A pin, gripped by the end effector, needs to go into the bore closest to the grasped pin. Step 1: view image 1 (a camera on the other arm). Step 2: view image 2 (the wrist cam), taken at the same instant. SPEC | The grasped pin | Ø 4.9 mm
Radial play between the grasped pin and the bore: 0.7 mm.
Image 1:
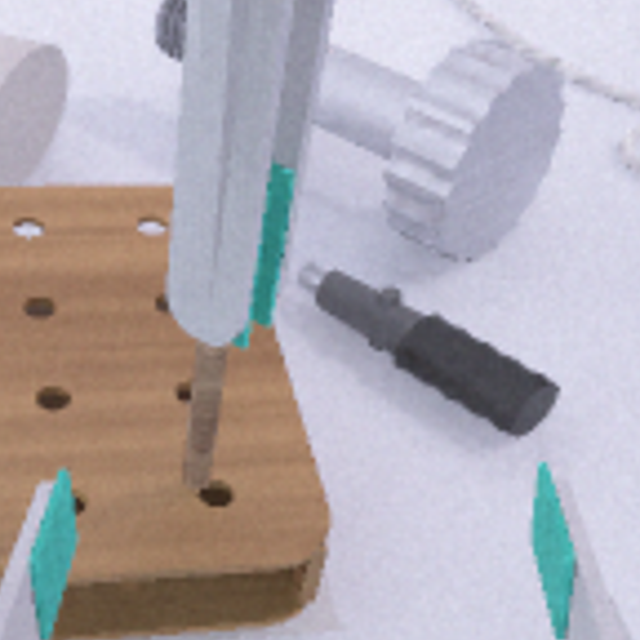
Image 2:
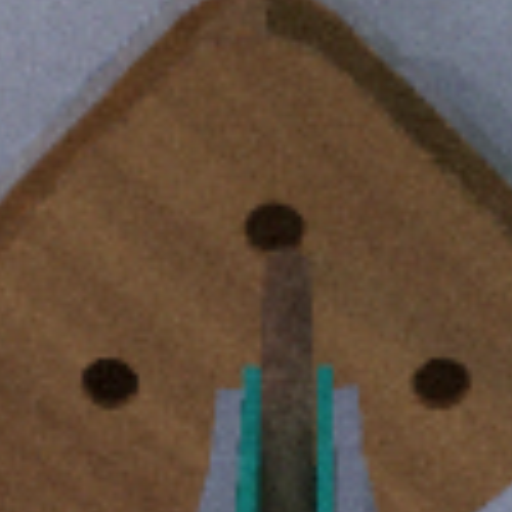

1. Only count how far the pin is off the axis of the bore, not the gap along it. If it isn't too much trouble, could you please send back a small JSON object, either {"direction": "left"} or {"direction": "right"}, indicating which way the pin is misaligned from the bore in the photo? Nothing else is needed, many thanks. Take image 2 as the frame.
{"direction": "right"}
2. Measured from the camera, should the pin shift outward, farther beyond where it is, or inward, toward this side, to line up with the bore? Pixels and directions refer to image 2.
Inward
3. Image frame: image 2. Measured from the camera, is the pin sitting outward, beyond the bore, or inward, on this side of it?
Outward
